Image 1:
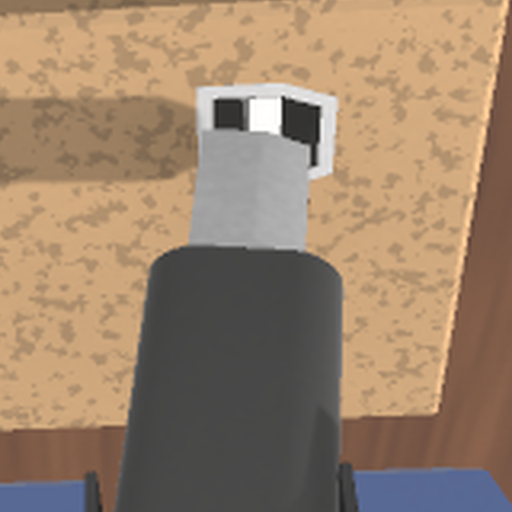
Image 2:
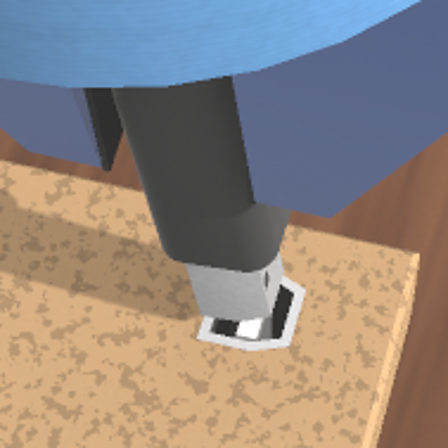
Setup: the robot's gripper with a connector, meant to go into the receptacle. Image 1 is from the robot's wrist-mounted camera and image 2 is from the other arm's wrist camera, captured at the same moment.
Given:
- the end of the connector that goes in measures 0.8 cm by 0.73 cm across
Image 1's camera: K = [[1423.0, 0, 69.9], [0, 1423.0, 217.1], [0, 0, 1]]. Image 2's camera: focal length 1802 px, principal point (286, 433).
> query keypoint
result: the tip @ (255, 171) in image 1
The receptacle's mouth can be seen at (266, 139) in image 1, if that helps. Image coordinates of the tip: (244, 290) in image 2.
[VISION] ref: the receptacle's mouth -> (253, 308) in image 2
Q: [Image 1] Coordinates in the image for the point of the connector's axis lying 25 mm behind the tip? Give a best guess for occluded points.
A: (230, 471)
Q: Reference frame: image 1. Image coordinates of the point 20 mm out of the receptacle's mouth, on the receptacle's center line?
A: (293, 359)
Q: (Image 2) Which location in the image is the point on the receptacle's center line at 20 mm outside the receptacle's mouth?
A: (252, 203)
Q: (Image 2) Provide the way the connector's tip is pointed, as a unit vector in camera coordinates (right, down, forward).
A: [0.12, 0.47, 0.87]
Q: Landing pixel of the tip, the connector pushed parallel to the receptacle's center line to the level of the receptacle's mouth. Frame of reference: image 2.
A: (244, 305)
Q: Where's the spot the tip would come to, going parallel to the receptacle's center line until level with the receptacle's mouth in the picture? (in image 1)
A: (252, 139)
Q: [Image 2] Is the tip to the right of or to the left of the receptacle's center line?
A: left
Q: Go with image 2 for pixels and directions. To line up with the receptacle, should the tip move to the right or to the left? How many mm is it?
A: right, 0.9 mm
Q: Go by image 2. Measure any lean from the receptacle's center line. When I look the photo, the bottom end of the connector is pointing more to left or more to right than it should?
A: right
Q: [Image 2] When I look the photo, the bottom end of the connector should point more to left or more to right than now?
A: left
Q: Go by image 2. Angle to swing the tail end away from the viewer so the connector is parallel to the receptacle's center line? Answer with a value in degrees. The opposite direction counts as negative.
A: -2.0
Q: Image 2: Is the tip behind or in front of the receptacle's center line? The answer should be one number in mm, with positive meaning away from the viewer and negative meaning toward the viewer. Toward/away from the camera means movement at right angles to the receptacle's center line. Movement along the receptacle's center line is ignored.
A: 0.3
